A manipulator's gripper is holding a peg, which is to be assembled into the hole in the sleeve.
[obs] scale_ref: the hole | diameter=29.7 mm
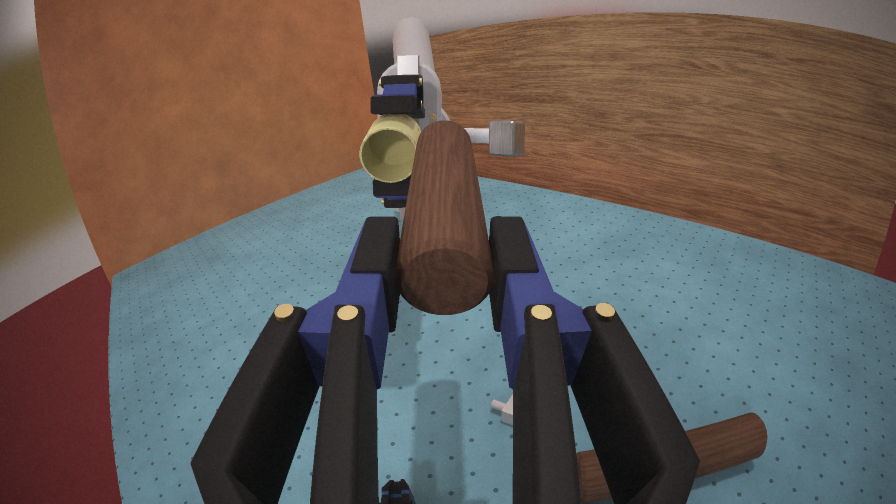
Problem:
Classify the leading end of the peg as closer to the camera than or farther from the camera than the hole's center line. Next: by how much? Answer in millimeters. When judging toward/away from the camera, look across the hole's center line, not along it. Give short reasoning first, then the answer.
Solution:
Tip at [444, 144], hole at [388, 156]
Gap along the axis ≈ 0.1 mm
Pushed straight in, it lands at [444, 144]
Its miss has a component of 20.2 px closer to the camera
Scale that way ≈ 1.76 px/mm
Offset = 20.2 / 1.76 = 11.5 mm
=> closer, 11.5 mm
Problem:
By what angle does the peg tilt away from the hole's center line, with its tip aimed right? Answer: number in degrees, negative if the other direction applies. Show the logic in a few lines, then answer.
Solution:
Tip at [444, 144]
50 mm back along its center line: [444, 186]
If it were straight, that would be at [444, 186]
The difference has a component of 0.0 px left
At about 2.43 px/mm, that's 0.0 / 2.43 = 0.0 mm
Its tail end leans asin(0.0 / 50) = 0° that way
=> 0
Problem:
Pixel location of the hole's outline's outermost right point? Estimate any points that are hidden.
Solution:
[416, 160]
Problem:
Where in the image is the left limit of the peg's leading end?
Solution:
[421, 140]
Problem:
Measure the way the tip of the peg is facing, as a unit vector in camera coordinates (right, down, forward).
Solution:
[-0.01, -0.58, 0.82]
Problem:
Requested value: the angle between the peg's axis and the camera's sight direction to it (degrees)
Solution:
20°
